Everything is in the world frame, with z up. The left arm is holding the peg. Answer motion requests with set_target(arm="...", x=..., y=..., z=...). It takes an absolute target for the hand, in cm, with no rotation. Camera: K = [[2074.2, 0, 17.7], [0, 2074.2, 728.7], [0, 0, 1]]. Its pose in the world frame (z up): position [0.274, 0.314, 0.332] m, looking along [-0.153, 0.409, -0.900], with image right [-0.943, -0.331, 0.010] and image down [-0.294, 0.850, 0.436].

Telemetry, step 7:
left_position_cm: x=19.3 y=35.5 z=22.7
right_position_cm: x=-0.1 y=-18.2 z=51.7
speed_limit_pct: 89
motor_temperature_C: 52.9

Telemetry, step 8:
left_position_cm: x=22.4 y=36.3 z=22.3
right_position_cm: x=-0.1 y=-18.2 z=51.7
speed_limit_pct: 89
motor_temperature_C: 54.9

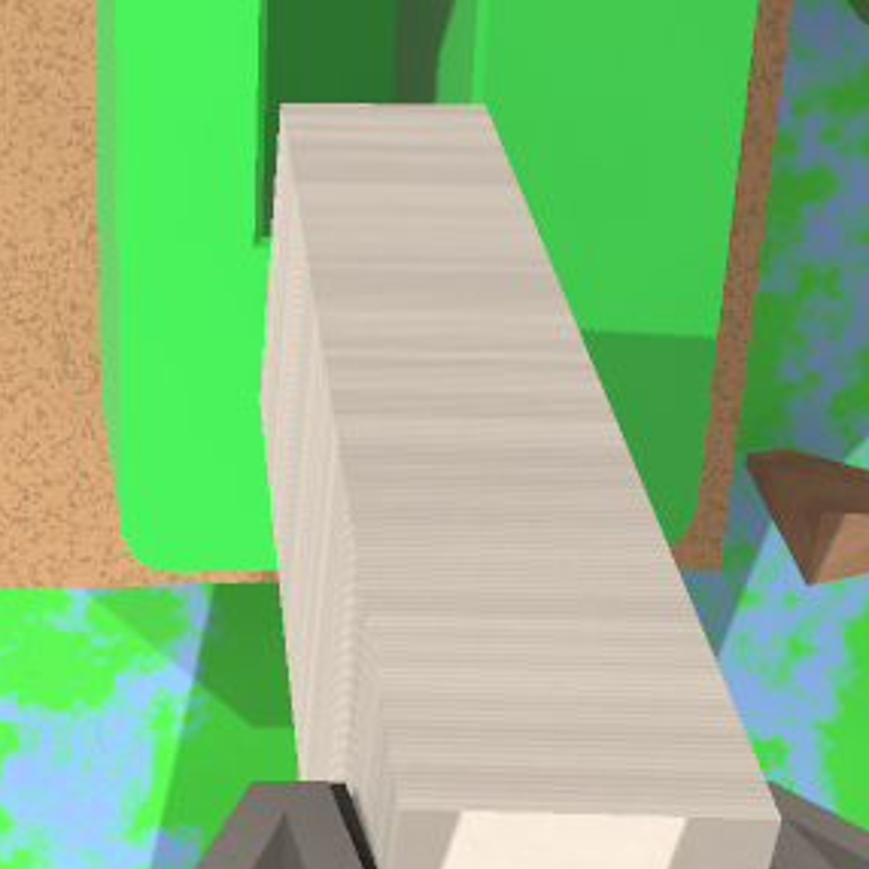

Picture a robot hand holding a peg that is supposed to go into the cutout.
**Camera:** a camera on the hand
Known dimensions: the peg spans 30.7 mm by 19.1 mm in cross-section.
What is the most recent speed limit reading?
89%
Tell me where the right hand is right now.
x=-0.1 y=-18.2 z=51.7
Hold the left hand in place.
set_target(arm="left", x=22.4, y=36.3, z=22.3)
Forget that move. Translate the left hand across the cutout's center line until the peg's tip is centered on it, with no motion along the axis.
set_target(arm="left", x=22.4, y=34.9, z=22.3)
